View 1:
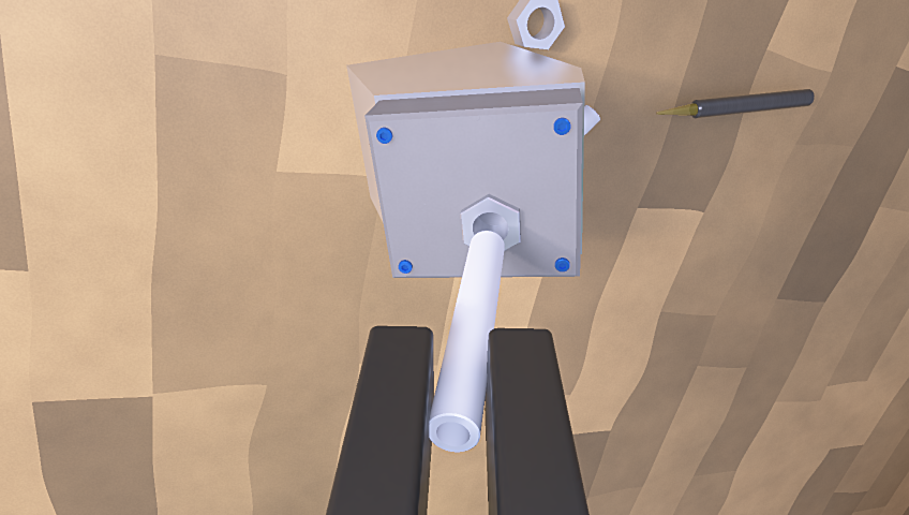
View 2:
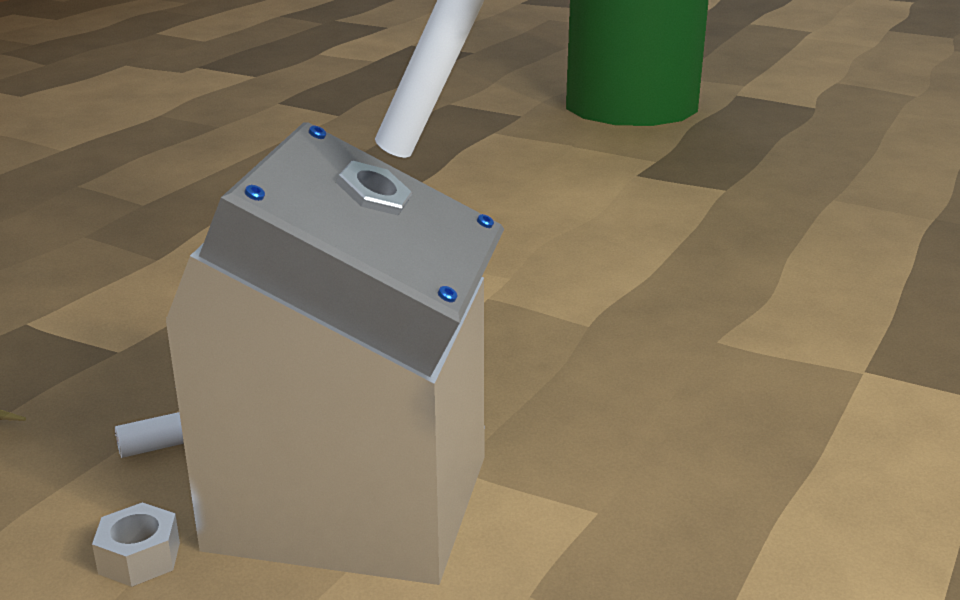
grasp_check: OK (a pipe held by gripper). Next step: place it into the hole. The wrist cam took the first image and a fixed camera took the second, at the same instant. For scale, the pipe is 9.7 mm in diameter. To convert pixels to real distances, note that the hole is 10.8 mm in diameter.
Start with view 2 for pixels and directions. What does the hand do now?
It's lined up and straight, so push it straight in.
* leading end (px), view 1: [487, 246]
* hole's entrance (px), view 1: [490, 228]
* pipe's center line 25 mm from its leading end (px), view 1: [478, 295]
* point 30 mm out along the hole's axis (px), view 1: [480, 282]
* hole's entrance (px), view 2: [376, 182]
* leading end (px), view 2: [393, 146]
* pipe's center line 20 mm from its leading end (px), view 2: [425, 75]
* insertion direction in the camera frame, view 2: [-0.42, 0.76, 0.49]
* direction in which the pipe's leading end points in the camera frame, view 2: [-0.42, 0.77, 0.48]
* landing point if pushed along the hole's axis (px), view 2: [376, 182]
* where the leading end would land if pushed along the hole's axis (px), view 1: [490, 228]
